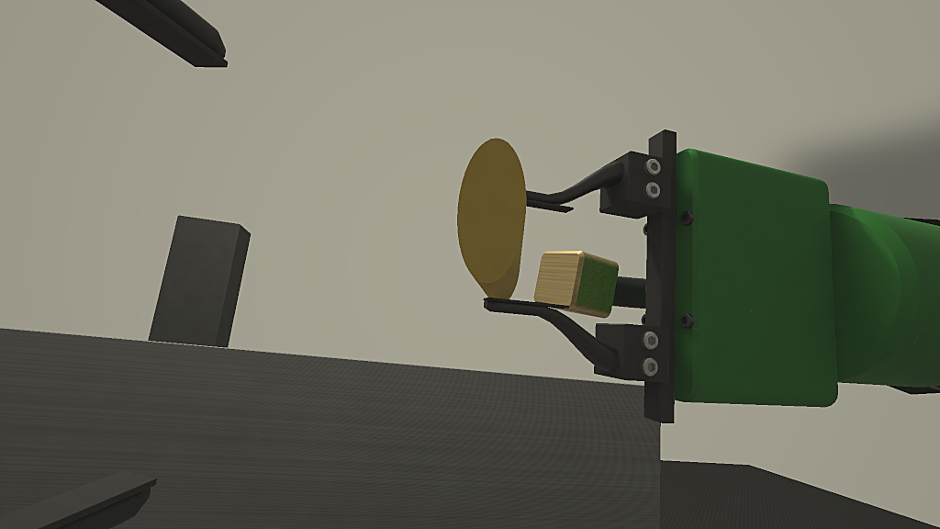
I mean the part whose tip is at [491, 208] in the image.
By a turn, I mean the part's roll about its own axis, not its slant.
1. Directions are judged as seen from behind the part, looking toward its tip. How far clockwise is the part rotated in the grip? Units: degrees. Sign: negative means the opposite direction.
0
